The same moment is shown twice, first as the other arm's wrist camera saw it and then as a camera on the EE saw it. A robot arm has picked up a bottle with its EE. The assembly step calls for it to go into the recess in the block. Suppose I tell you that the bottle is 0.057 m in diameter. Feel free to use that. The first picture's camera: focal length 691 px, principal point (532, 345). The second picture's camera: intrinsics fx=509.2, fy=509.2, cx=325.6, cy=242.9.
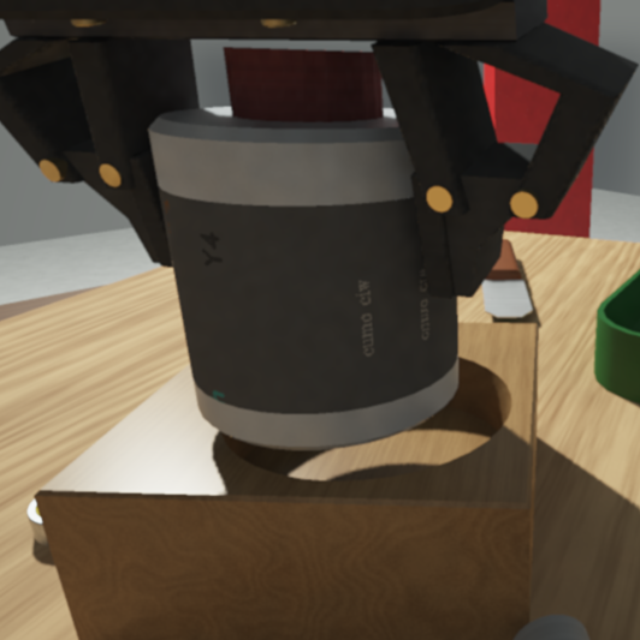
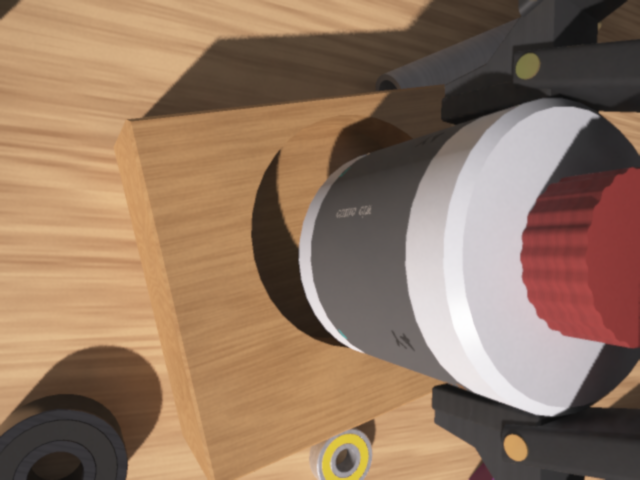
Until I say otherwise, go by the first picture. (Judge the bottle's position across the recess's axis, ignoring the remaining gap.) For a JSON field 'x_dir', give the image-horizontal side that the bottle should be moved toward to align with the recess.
right
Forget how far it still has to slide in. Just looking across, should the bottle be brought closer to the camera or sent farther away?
farther away
